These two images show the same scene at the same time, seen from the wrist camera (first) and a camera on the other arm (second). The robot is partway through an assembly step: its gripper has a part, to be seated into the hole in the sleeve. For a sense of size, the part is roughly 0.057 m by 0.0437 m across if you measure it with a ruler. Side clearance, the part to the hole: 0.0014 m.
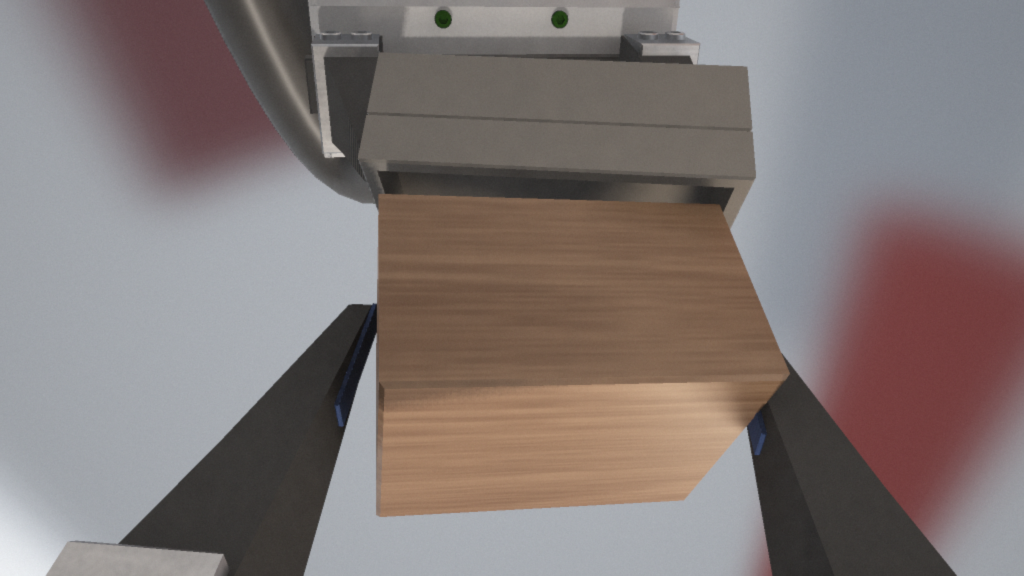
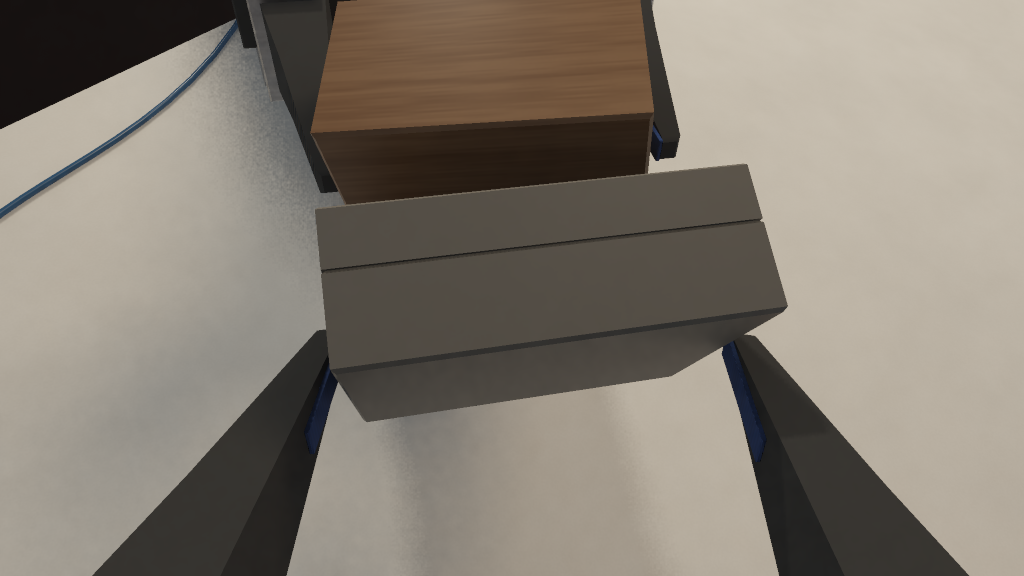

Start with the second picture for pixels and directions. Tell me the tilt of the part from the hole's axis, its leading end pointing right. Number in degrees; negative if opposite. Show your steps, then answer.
Leading end at (494, 207)
30 mm back along its center line: (497, 93)
If it were straight, that would be at (470, 71)
The difference has a component of 22.6 px right
At about 4.84 px/mm, that's 22.6 / 4.84 = 4.7 mm
Its tail end leans asin(4.7 / 30) = 9° that way, so its leading end points left
=> -9

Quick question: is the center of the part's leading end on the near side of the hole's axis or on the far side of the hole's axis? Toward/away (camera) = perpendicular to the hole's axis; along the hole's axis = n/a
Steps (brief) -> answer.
Leading end at (494, 207), hole at (519, 246)
Gap along the axis ≈ 9.8 mm
Pushed straight in, it lands at (502, 255)
Its miss has a component of 5.7 px to the far side
Scale that way ≈ 1.8 px/mm
Offset = 5.7 / 1.8 = 3.2 mm
=> far side

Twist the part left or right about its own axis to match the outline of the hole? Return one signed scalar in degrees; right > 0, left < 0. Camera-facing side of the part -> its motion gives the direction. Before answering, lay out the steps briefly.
Across its leading end, its midline runs from (351, 214) to (642, 199)
Matched to the hole, that would run from (345, 197) to (637, 216)
So it's rolled about 11° left
=> 11

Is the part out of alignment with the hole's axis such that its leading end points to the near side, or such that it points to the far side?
near side

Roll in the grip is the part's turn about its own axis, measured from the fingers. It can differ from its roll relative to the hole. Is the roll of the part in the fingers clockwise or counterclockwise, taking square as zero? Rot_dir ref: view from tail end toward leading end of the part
clockwise
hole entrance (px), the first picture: (550, 245)
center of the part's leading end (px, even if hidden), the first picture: (532, 281)
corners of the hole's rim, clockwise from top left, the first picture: (376, 170), (734, 187), (682, 301), (417, 286)
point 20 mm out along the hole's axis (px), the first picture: (544, 340)
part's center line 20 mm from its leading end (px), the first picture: (548, 372)
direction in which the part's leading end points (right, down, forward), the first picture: [-0.12, -0.78, 0.62]
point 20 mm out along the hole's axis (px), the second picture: (502, 148)
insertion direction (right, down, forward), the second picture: [0.16, 0.95, -0.28]
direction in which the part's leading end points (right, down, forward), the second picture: [-0.01, 0.86, -0.51]
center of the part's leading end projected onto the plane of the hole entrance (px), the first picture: (536, 235)

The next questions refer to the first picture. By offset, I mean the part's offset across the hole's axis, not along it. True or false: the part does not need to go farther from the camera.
False

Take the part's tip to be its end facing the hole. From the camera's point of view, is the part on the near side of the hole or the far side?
The near side.

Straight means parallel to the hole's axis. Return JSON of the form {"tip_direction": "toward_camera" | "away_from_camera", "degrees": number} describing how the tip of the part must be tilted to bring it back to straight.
{"tip_direction": "toward_camera", "degrees": 14}

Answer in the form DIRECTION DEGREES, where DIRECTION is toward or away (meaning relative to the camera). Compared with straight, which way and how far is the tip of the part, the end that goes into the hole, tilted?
away 14

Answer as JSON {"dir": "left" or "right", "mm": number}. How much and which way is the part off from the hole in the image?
{"dir": "left", "mm": 2.9}

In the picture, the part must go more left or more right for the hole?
More right
